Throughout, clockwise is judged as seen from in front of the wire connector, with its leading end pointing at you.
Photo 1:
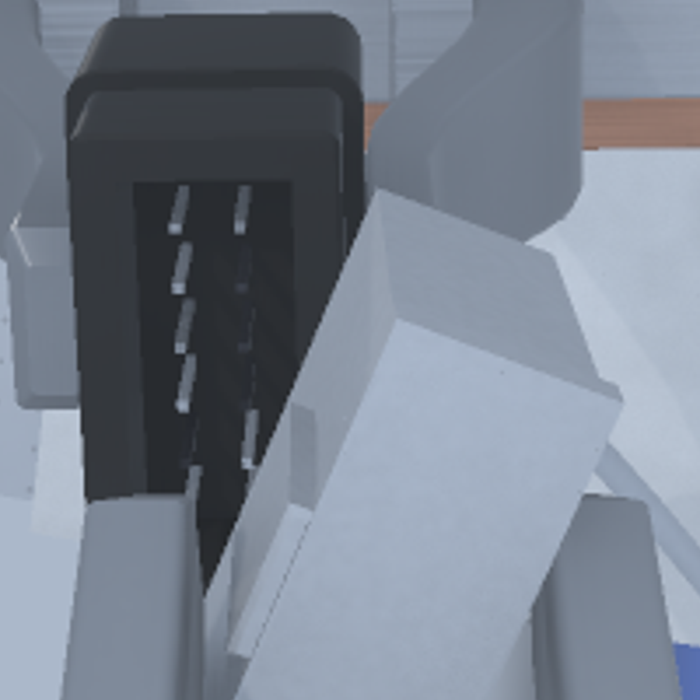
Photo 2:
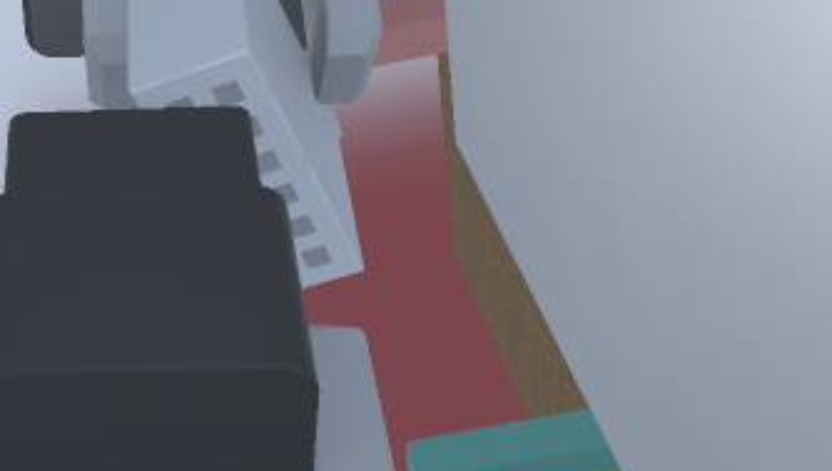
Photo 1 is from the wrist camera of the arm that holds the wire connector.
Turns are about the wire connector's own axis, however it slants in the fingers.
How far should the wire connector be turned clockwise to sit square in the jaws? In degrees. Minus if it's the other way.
23
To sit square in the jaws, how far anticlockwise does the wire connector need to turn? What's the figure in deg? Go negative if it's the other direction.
-23
